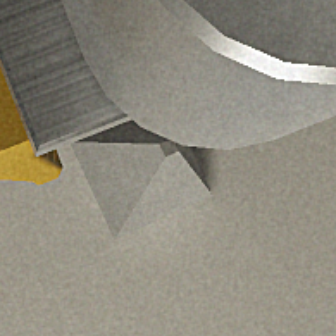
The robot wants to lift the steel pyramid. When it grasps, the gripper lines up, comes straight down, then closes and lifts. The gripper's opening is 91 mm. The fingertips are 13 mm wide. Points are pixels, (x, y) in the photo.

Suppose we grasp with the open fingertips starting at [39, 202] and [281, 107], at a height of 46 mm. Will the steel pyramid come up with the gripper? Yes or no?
Yes
